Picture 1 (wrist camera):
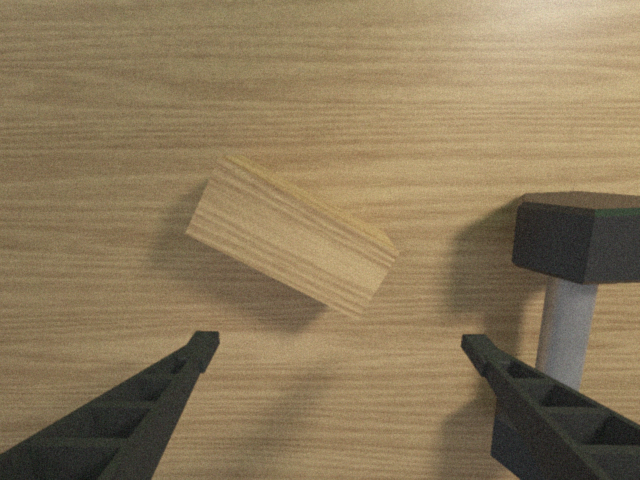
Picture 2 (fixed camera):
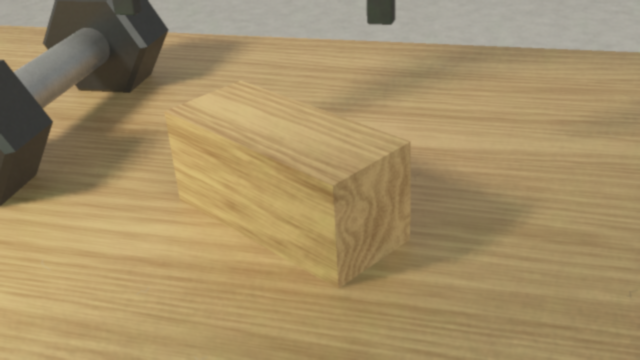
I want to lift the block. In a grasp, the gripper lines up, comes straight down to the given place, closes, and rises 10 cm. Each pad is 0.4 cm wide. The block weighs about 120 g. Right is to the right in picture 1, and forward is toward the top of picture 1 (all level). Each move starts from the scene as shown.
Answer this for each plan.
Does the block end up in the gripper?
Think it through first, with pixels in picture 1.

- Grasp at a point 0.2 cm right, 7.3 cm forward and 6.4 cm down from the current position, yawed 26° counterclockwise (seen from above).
Open fingertips: [257, 206] and [428, 122]
Their height above the table: 1.6 cm
Way in: a finger hits the block at [226, 220].
Answer: No

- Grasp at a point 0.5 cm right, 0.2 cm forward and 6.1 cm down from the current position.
Open fingertips: [256, 282] and [430, 284]
Their height above the table: 1.9 cm
Way in: clear.
The fingers overlap it by 2.7 cm from their tips.
They meet a corner or a slope.
That's too steep for friction to hold.
Answer: No
